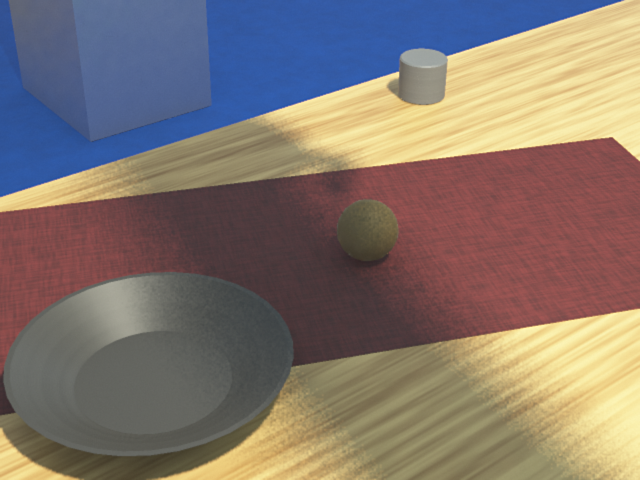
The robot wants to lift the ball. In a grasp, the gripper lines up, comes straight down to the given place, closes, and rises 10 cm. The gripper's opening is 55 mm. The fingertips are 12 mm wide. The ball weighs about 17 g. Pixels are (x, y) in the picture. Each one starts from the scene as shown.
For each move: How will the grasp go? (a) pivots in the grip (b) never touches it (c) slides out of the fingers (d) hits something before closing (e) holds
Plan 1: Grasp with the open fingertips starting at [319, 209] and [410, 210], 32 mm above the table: c
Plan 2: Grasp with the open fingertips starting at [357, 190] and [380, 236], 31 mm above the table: c
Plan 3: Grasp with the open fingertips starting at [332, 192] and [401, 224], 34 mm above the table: c
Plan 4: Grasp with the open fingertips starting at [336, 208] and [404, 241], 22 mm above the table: e
